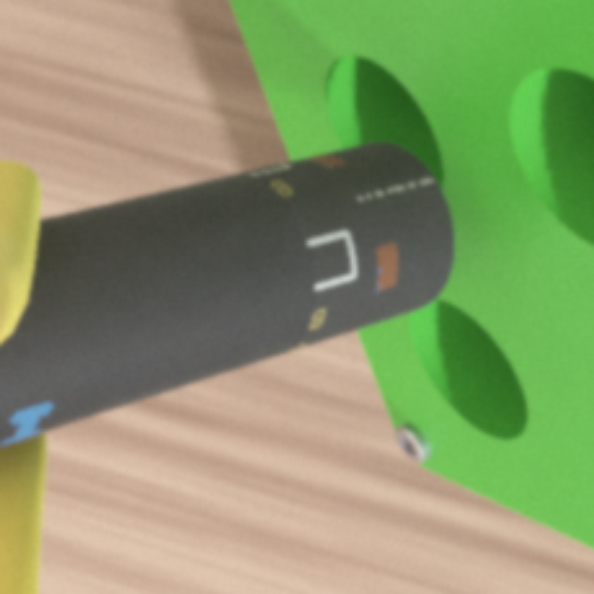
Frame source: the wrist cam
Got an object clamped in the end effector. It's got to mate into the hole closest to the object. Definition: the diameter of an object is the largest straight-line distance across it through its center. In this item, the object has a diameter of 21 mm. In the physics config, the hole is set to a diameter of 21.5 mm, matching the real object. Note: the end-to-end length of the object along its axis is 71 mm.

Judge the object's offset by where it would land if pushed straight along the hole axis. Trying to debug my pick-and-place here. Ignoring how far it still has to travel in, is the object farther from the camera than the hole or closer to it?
Closer
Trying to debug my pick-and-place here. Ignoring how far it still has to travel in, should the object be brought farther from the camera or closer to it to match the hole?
Farther
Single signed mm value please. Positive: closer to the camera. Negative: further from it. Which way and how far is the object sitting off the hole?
1
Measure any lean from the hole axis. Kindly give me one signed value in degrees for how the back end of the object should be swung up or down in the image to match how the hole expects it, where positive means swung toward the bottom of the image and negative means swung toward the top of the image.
+13°
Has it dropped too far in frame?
Yes
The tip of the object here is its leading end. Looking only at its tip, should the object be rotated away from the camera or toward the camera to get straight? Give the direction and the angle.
Toward the camera, 15°
